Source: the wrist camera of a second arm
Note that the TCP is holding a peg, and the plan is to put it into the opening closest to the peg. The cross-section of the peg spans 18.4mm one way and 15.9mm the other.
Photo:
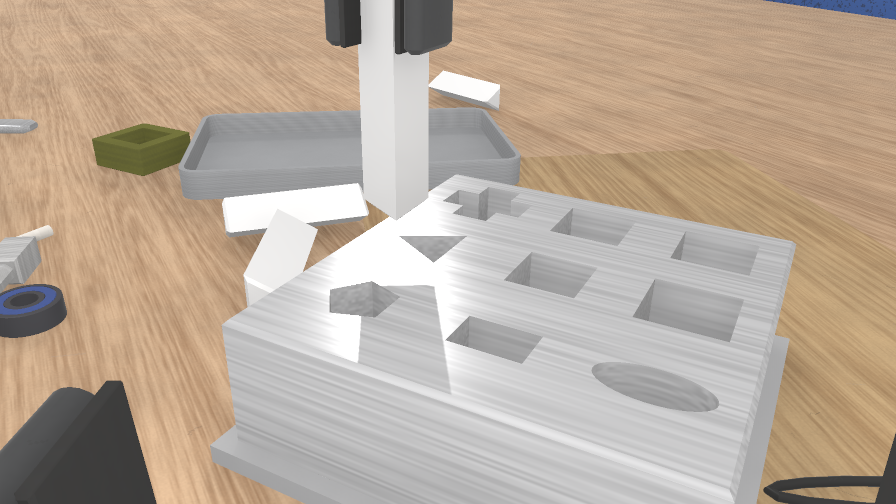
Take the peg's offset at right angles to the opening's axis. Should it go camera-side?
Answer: No.
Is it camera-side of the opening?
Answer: Yes.
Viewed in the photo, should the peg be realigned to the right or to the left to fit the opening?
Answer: Right
